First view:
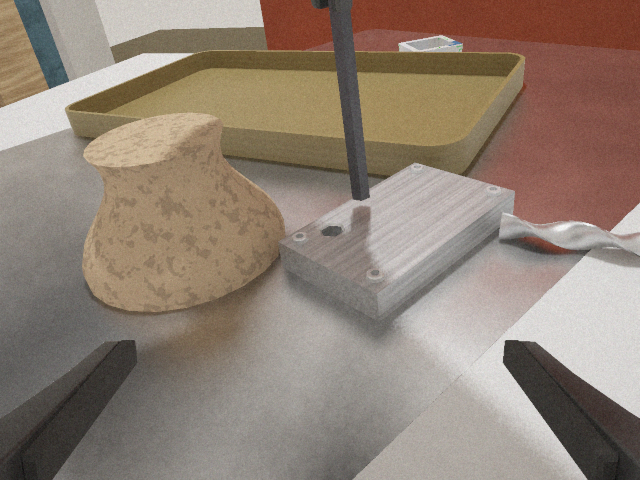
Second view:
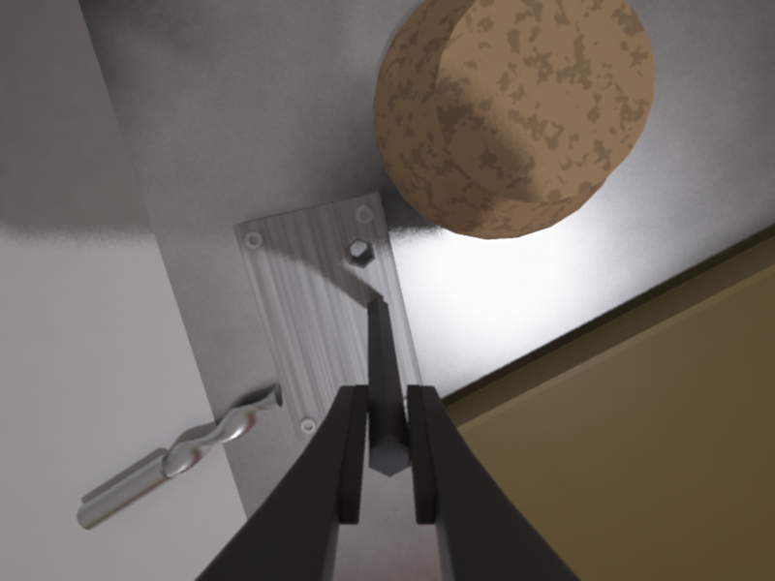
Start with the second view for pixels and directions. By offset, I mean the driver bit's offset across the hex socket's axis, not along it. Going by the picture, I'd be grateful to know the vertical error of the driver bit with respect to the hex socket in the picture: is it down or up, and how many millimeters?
Down, 16.2 mm
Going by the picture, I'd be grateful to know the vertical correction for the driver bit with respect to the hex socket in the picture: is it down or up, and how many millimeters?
Up, 16.2 mm
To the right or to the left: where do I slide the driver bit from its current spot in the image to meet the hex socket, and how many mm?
To the left, 5.3 mm
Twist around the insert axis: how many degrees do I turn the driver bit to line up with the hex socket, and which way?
12.6°, counterclockwise
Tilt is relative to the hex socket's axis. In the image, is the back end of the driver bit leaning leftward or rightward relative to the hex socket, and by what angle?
Rightward, 2.4°
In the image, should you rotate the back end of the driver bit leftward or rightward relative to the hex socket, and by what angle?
Leftward, 2.4°
